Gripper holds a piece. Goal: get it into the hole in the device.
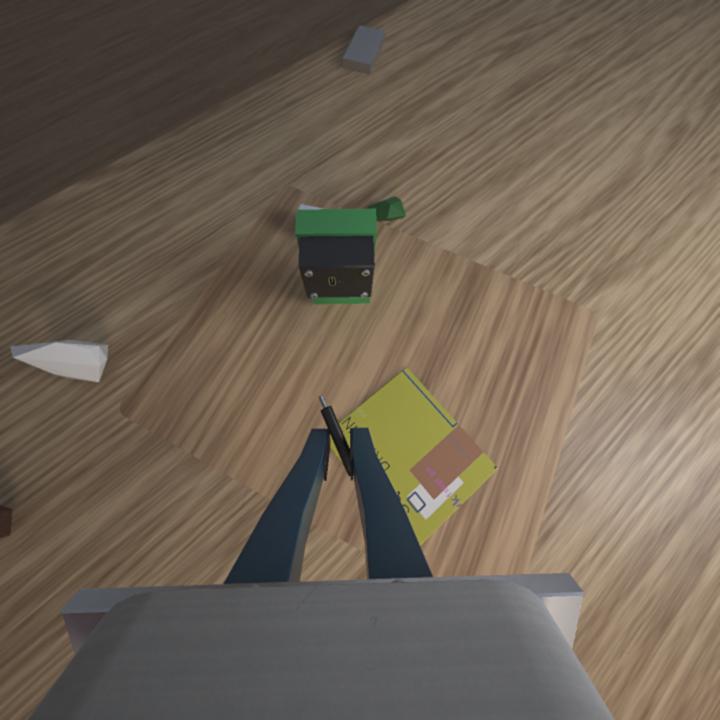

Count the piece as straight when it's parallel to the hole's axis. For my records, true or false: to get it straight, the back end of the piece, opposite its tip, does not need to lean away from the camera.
True

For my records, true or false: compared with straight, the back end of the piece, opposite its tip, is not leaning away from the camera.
False

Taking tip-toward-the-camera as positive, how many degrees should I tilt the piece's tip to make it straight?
-10 degrees

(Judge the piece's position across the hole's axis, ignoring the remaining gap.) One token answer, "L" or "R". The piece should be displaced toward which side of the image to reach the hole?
R

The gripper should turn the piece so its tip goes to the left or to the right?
So the tip goes to the right.

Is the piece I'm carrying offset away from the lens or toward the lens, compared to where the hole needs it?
It's offset toward the lens.

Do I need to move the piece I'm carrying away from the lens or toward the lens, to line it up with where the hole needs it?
I need to move it away from the lens.

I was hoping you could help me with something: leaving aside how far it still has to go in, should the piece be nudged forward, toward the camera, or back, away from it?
back
